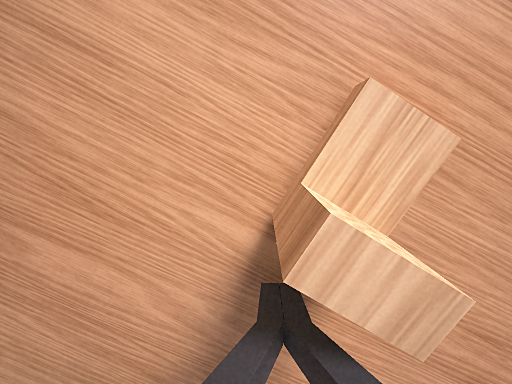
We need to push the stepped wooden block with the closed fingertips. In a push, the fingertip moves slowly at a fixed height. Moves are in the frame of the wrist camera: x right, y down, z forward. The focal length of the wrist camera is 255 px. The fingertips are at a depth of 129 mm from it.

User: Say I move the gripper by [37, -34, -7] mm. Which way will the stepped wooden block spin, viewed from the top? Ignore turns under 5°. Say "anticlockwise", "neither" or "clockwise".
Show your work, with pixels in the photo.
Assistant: The push goes from [278, 292] to [357, 227].
In the photo, it goes mostly right.
The center of mass is at [353, 210]. Projected to the push's height, it's at [341, 201].
The push's line passes below the center of mass.
Pushing right, below the center of mass, turns it counterclockwise.
Answer: anticlockwise
